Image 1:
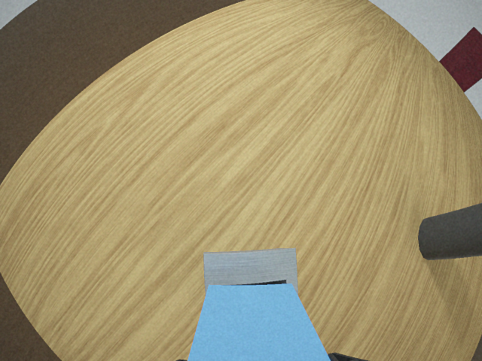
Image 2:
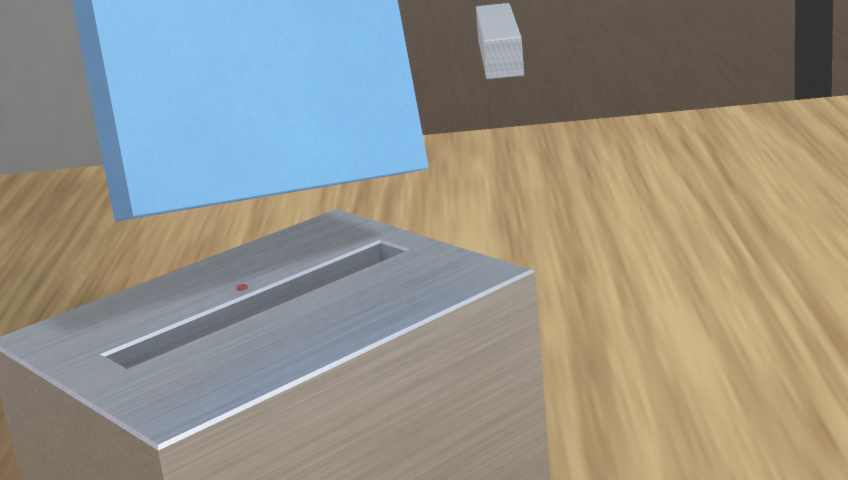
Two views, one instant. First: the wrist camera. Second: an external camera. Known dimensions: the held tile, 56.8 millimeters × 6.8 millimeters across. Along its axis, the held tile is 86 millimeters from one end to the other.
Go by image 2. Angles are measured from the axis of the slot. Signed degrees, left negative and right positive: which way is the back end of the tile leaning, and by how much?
-2°

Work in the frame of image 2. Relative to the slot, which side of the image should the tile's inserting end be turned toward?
Left

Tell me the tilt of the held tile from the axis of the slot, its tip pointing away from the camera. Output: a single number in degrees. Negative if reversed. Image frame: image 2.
-20

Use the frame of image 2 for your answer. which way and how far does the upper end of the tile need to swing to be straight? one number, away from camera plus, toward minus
-20°

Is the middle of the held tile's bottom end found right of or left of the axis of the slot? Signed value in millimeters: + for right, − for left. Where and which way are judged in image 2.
5.4

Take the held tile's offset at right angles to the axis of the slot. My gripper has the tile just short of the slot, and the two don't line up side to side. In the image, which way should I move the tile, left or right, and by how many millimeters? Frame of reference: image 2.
Left, 5.4 mm

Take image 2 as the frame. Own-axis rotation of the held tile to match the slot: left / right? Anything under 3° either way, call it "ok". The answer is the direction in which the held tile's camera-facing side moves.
ok
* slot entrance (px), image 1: x=251, y=288
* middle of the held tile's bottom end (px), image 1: x=250, y=289
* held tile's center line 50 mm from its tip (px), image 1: x=255, y=337
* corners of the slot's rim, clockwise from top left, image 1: x=213, y=286, x=286, y=279, x=286, y=288, x=214, y=295
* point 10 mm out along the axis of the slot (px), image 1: x=254, y=290
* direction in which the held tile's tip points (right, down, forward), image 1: [-0.01, -0.01, 1.00]
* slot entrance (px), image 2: x=265, y=298
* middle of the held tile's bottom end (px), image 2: x=282, y=193
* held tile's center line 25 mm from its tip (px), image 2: x=254, y=43
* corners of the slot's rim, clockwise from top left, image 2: x=104, y=353, x=380, y=240, x=407, y=249, x=127, y=367
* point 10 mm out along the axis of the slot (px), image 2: x=257, y=243
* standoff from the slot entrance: 18.2 mm
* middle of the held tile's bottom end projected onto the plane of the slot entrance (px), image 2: x=297, y=294
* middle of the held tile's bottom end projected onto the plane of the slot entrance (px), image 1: x=245, y=284

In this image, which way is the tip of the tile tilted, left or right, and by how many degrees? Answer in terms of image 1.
Right, 8 degrees

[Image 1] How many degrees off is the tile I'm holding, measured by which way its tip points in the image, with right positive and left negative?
8°
